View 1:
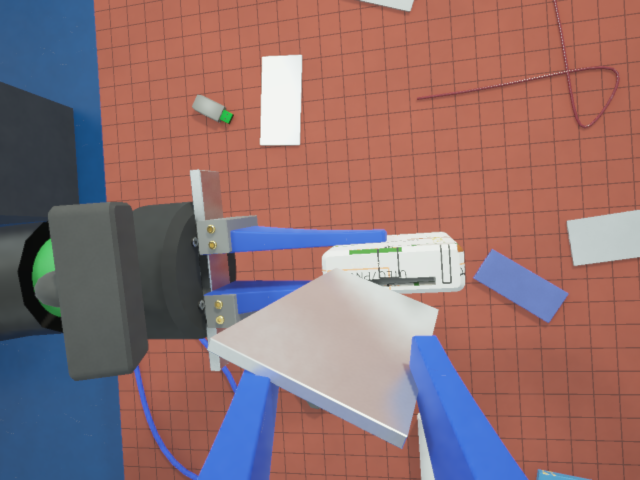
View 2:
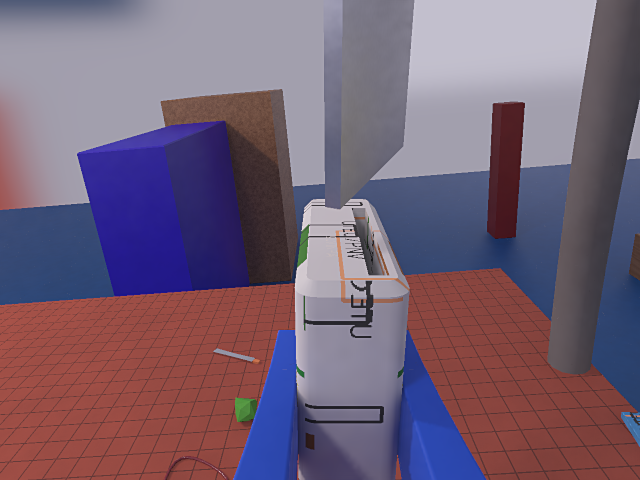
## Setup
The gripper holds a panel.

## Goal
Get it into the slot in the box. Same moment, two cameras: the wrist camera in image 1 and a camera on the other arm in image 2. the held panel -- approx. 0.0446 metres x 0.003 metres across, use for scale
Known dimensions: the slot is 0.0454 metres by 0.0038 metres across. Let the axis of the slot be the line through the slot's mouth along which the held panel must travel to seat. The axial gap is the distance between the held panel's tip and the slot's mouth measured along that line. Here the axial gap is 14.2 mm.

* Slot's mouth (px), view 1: (382, 283)
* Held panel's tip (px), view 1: (384, 291)
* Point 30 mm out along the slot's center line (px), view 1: (379, 298)
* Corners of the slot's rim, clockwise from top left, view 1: (331, 281), (435, 276), (436, 285), (332, 289)
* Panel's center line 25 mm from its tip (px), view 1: (372, 305)
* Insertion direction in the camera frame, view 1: [0.18, -0.10, 0.98]
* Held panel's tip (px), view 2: (371, 171)
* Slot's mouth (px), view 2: (366, 234)
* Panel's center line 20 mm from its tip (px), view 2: (375, 75)
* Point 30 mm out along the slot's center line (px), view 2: (371, 96)
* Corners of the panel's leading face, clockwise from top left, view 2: (325, 207), (392, 145), (403, 146), (340, 210)
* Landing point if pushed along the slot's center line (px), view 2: (368, 233)
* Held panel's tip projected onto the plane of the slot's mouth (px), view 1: (385, 284)
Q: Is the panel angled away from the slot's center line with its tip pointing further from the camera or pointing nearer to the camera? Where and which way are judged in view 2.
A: Further
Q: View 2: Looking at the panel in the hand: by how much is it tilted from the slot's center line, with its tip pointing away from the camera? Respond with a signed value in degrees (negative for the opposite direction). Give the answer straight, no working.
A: 7.7
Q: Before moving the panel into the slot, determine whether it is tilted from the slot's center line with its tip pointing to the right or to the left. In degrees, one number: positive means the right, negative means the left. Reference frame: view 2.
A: -0.2
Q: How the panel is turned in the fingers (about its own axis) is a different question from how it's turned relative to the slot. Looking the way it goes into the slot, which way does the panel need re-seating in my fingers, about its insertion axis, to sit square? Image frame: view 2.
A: Counterclockwise
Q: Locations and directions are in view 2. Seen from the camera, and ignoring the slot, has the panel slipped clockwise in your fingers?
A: Yes
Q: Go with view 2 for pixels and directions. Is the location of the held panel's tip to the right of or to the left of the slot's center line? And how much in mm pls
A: 0.5 mm right
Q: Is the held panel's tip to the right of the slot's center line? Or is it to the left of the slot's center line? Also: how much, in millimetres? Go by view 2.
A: 0.5 mm right
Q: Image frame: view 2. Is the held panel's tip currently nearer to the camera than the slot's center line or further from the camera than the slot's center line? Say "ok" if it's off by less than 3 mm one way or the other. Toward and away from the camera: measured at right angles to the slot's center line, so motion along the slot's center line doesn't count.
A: ok
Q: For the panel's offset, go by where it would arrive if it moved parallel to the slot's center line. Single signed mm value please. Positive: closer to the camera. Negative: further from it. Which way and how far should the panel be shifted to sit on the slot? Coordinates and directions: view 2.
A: 1.3
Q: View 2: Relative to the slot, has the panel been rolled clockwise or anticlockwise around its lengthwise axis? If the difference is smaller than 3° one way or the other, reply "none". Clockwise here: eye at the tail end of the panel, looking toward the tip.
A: Clockwise
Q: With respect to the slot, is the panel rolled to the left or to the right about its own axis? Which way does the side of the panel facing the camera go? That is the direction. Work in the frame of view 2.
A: Left
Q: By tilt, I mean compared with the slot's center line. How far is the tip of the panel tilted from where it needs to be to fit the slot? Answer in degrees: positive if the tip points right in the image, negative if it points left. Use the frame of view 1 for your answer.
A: +7.7°
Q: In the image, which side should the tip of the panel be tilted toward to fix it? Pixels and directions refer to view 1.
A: Left
